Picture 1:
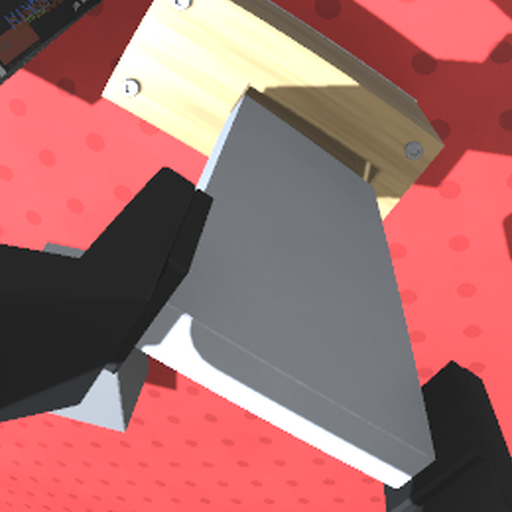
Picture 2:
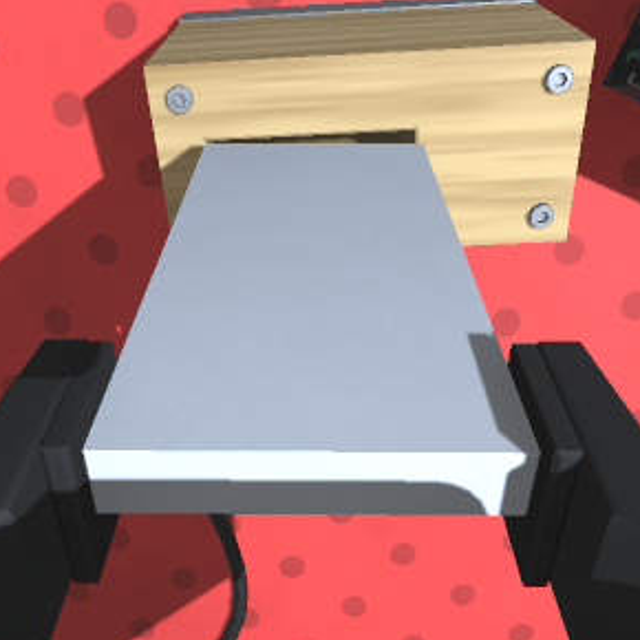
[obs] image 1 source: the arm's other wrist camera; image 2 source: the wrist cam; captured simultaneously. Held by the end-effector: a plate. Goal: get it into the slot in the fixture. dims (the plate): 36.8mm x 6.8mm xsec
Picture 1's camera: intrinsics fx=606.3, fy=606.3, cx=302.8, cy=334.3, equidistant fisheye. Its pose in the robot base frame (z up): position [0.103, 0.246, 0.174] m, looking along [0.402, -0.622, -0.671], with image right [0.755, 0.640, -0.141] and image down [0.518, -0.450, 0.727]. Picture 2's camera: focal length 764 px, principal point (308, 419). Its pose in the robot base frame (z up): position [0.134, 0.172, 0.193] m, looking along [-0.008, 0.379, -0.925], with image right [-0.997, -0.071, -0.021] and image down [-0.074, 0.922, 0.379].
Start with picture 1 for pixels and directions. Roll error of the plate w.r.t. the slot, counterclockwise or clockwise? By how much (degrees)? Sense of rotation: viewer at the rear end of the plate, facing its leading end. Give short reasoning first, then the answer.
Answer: Across its leading end, its midline runs from (236, 105) to (364, 197)
Matched to the slot, that would run from (233, 109) to (367, 194)
So it's rolled about 3° clockwise
Answer: Clockwise, 3 degrees

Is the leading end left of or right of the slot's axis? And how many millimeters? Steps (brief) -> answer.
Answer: Leading end at (302, 152), slot at (308, 140)
Gap along the axis ≈ 7.0 mm
Pushed straight in, it lands at (302, 142)
Its miss has a component of 5.3 px left
Scale that way ≈ 4.21 px/mm
Offset = 5.3 / 4.21 = 1.3 mm
Answer: Left, 1.3 mm

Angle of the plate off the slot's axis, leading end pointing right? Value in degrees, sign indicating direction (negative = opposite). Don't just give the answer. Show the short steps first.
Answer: Leading end at (302, 152)
50 mm back along its center line: (299, 255)
If it were straight, that would be at (299, 255)
The difference has a component of 0.0 px left
At about 6.48 px/mm, that's 0.0 / 6.48 = 0.0 mm
Its rear end leans asin(0.0 / 50) = 0° that way
Answer: 0
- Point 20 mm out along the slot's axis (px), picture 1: (307, 169)
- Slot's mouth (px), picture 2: (310, 157)
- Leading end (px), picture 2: (314, 163)
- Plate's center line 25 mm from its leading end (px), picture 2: (313, 217)
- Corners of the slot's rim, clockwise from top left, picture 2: (204, 141), (415, 130), (414, 173), (209, 183)
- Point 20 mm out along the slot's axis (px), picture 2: (309, 196)
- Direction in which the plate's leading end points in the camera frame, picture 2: [0.01, -0.59, 0.81]
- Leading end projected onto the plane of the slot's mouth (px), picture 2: (314, 151)

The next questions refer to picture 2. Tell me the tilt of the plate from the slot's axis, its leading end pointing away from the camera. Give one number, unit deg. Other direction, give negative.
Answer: 0
